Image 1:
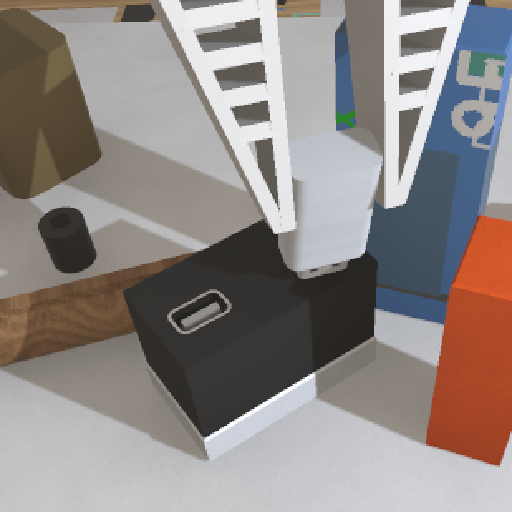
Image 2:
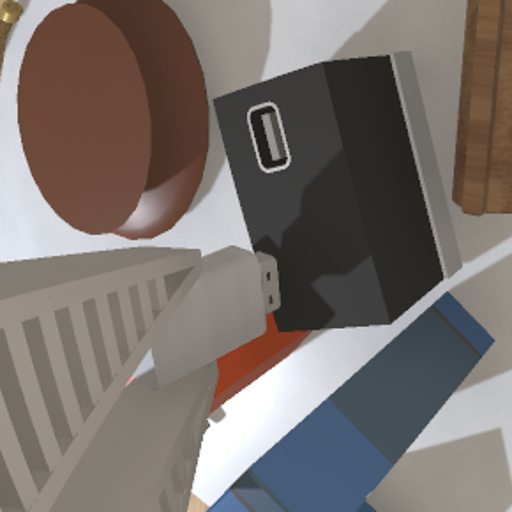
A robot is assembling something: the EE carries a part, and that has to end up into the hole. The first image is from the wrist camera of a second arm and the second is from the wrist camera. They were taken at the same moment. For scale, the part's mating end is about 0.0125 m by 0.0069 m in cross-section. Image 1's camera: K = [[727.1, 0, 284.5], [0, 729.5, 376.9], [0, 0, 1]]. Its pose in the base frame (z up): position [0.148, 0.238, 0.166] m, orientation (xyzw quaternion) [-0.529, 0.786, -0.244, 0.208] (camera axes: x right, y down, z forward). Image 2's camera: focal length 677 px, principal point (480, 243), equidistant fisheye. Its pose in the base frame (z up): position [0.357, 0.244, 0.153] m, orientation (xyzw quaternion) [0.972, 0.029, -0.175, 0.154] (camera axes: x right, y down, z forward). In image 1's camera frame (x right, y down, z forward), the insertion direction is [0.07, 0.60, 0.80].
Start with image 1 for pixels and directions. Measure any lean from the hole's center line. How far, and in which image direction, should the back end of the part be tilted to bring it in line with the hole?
4.4° to the left
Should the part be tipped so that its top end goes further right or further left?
left
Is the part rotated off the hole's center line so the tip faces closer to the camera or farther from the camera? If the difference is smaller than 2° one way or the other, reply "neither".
Farther
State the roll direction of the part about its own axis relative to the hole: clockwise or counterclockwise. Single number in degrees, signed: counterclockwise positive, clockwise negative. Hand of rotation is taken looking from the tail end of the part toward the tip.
-17.5
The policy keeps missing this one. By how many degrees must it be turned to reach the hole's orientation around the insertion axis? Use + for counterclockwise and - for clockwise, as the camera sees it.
17.5°
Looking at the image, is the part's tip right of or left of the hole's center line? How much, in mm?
29.9 mm right
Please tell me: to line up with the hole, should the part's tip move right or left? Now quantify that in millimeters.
29.9 mm left
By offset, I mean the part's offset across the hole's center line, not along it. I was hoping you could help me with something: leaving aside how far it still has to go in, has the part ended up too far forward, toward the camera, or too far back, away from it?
back
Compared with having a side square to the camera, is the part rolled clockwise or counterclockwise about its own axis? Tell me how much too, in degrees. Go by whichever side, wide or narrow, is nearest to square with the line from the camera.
23.9° counterclockwise
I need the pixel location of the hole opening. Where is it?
(199, 311)
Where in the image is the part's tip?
(319, 263)
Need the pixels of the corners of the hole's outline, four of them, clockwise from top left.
(168, 315), (214, 290), (230, 308), (183, 333)
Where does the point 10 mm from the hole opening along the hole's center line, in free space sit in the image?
(192, 281)
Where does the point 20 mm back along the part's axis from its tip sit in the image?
(326, 207)
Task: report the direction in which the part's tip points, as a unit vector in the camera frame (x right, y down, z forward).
[-0.03, 0.47, 0.88]
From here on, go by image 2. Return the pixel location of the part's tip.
(268, 279)
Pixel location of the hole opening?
(268, 137)
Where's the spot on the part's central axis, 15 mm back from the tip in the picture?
(216, 303)
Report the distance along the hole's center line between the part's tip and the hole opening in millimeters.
3.5 mm
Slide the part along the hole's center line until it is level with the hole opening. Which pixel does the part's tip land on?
(278, 274)
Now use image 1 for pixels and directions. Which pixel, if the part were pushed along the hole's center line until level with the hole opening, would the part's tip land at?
(320, 274)
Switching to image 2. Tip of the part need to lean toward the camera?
No
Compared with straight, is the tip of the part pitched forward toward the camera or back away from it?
The tip is pitched forward toward the camera.
